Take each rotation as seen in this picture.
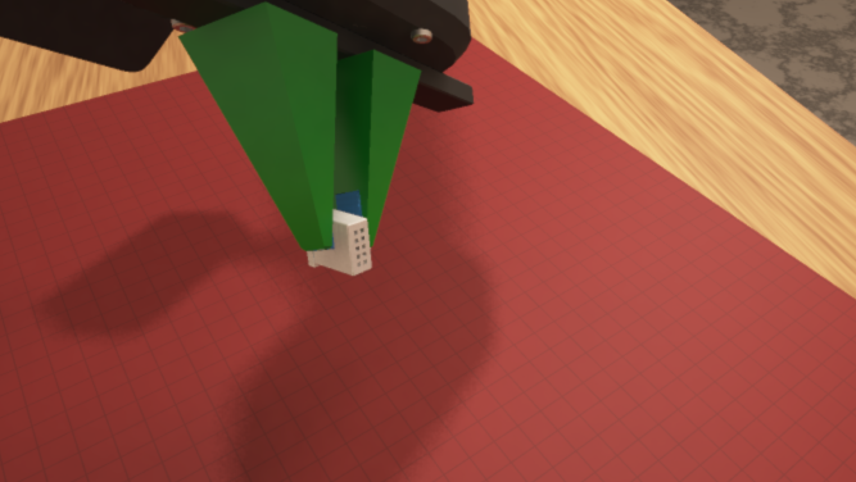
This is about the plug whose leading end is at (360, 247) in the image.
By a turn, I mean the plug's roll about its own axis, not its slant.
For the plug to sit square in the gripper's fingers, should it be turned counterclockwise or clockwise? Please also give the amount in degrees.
clockwise, 16.9 degrees
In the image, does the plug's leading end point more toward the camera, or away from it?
toward
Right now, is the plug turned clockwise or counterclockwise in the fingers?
counterclockwise
